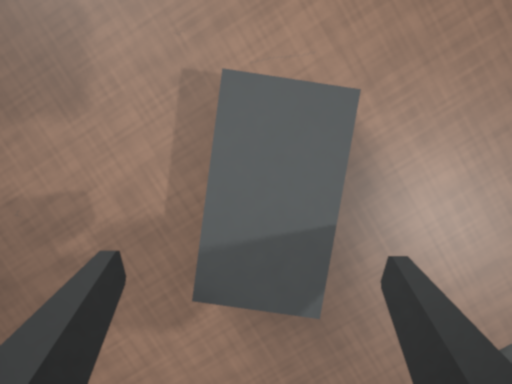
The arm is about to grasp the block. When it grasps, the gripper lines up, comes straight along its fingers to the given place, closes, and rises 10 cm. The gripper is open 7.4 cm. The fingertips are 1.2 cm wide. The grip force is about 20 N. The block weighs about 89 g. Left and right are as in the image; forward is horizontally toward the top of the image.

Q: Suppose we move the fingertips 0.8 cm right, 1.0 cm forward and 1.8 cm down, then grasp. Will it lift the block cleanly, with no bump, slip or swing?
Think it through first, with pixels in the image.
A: Open fingertips: (166, 216) and (388, 221)
Their height above the table: 2.7 cm
Way in: clear.
The fingers overlap it by 0.6 cm from their tips.
Width at the pads: 4.4 cm
Once gripped, the pads press on it about 5° from head-on.
Weight: about 89 g
Center of mass: (271, 193)
The pads can hold that.
Answer: Yes.

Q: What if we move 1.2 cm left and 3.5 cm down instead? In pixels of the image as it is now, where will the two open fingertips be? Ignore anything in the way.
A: (127, 233) and (318, 237)

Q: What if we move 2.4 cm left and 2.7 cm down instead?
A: (87, 238) and (290, 242)
